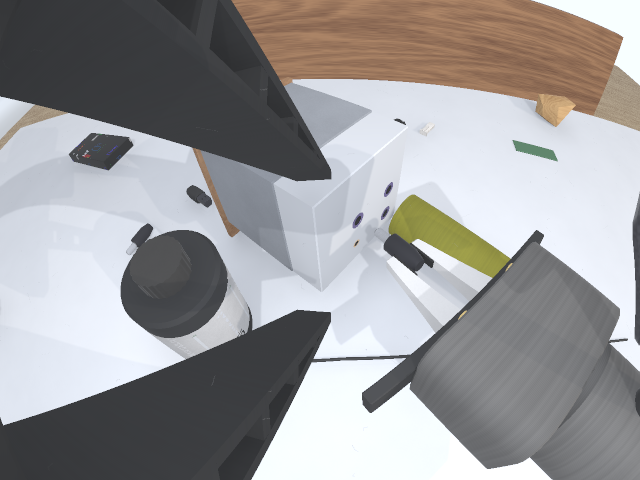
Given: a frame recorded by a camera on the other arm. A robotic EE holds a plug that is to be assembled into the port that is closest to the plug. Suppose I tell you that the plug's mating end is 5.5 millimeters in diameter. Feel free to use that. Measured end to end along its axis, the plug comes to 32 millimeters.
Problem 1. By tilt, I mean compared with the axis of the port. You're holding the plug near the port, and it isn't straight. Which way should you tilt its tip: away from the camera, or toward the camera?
toward
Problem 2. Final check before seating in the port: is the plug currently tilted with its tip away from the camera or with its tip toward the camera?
It is tilted with its tip 14° away from the camera.
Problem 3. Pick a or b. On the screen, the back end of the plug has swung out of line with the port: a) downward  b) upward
a
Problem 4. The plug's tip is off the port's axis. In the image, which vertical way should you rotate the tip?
Down
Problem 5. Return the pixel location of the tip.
(377, 231)
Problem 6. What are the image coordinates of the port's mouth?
(357, 220)
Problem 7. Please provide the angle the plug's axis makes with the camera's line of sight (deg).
59°
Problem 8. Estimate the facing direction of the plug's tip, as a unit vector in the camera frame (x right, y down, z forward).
[-0.55, -0.54, 0.63]
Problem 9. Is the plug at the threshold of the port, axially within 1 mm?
No
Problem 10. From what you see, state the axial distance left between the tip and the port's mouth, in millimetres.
12.0 mm
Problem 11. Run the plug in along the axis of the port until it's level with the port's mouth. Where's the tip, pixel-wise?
(359, 220)
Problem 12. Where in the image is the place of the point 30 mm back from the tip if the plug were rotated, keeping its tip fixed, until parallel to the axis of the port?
(423, 259)
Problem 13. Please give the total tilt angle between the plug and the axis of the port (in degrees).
16°
